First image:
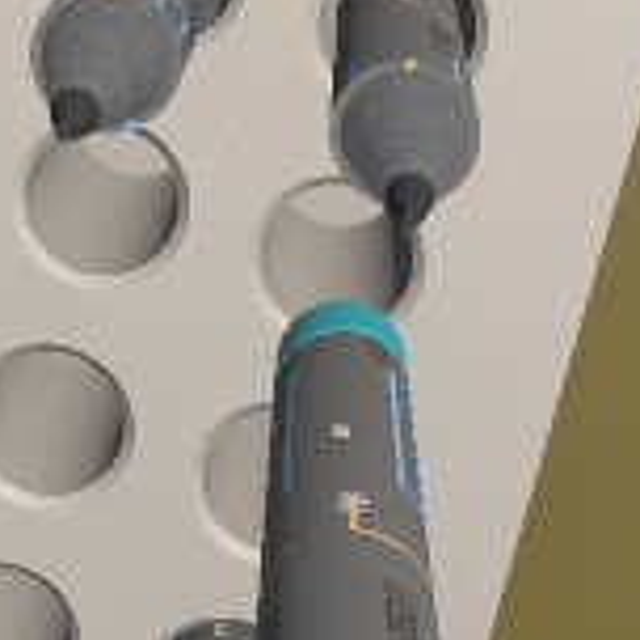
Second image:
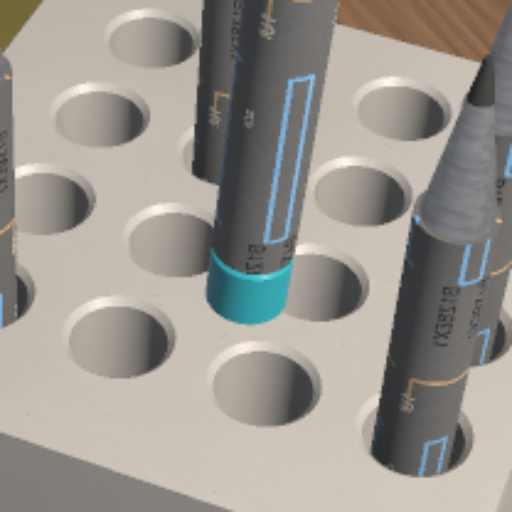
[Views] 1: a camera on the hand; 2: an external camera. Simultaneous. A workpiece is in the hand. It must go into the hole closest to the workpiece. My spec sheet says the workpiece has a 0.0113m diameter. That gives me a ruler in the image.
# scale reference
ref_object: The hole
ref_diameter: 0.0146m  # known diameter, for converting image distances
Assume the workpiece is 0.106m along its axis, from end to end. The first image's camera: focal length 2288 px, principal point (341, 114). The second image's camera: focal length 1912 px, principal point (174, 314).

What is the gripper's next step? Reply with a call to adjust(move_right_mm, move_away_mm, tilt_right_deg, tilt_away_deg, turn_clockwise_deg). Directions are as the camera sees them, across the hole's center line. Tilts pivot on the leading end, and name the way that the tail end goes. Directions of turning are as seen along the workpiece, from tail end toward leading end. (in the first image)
adjust(-0.8, -3.8, -1, 2, 0)
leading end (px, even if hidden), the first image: (340, 360)
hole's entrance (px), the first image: (336, 263)
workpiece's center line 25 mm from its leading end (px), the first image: (342, 454)
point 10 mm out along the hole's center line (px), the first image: (334, 294)
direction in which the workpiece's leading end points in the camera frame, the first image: [-0.01, -0.18, 0.98]
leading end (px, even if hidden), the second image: (245, 299)
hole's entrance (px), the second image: (263, 383)
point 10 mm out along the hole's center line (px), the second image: (269, 334)
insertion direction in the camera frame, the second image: [-0.04, 0.70, 0.71]
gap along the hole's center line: 16.9 mm
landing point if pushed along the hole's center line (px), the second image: (237, 382)
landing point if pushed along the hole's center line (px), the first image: (342, 302)

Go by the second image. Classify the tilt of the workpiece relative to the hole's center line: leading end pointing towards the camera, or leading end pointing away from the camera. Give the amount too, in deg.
1° away

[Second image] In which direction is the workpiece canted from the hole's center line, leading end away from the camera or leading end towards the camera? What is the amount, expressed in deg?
1° away
